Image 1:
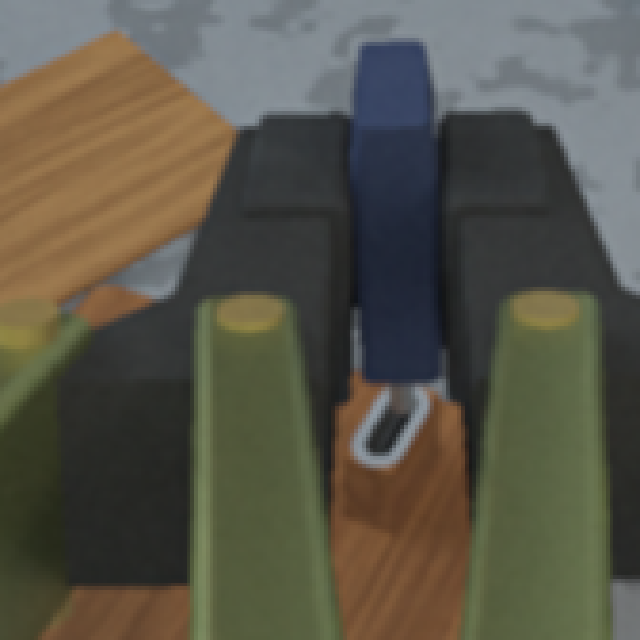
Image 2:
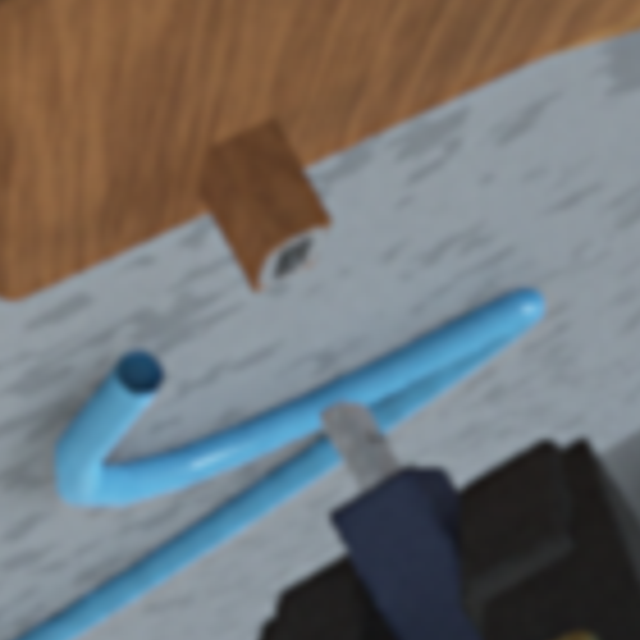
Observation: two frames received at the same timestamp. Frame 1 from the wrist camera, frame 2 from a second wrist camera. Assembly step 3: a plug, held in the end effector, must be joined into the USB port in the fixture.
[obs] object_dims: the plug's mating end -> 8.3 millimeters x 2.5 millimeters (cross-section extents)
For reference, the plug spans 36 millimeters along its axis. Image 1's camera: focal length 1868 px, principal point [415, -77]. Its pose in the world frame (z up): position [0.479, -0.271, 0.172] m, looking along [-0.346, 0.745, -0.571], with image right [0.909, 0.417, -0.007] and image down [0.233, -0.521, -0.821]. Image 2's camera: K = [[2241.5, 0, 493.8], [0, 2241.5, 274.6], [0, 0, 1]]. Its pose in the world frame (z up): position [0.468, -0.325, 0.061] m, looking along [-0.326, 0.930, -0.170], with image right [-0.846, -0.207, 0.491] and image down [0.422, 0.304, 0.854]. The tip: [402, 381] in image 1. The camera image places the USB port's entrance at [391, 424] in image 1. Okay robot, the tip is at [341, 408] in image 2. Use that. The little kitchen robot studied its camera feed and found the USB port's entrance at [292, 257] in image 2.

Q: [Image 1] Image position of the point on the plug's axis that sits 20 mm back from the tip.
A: [397, 226]

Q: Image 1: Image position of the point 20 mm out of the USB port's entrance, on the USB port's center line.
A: [388, 283]

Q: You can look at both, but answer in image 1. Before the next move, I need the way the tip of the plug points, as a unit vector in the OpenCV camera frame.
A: [0.02, 0.82, 0.57]

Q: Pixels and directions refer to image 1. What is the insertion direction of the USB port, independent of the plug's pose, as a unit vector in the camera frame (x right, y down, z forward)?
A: [0.01, 0.82, 0.57]

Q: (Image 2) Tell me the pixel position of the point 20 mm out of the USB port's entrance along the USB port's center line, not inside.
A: [414, 476]

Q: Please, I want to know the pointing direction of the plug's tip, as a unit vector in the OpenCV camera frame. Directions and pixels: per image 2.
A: [-0.50, -0.85, 0.17]

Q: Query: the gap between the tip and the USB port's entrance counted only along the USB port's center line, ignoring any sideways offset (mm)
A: 13.4

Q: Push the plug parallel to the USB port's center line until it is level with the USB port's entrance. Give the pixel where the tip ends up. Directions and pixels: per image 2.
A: [257, 257]

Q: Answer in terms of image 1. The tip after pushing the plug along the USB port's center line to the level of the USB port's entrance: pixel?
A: [404, 473]

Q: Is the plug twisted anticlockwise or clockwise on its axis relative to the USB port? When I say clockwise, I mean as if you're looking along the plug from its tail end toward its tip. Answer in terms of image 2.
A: anticlockwise

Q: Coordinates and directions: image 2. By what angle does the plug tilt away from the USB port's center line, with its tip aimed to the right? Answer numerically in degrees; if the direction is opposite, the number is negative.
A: -1

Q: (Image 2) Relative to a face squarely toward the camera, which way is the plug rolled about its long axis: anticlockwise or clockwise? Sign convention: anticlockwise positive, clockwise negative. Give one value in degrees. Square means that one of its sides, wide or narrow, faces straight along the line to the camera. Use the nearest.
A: 11

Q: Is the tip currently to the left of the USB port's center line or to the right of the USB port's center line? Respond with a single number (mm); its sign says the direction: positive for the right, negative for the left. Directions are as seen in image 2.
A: -2.4

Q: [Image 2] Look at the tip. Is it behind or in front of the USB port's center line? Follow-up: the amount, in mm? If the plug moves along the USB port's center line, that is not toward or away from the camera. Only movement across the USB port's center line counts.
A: 5.9 mm in front

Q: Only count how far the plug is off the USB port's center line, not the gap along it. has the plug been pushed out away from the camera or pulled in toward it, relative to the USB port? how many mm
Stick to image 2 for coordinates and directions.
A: pulled in toward the camera, 5.9 mm

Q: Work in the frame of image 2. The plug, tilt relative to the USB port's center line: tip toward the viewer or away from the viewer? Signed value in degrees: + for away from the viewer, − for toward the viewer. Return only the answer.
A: 0
